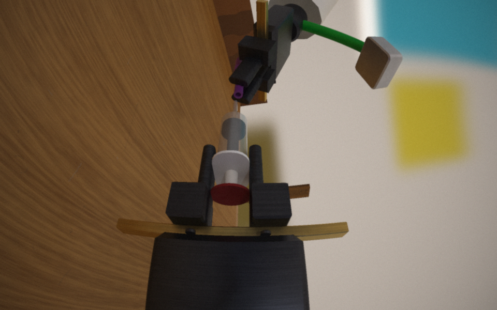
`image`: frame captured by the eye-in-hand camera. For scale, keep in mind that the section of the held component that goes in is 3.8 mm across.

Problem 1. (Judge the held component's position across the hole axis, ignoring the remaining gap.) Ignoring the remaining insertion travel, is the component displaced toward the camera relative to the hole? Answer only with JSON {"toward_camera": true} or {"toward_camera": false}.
{"toward_camera": false}
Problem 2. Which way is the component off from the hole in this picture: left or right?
left
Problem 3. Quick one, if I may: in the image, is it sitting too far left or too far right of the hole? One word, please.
left
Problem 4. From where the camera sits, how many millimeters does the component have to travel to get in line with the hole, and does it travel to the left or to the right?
1.5 mm, to the right
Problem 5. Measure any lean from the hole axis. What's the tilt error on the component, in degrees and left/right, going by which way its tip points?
2° left
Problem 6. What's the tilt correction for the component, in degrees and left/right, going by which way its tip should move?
2° right
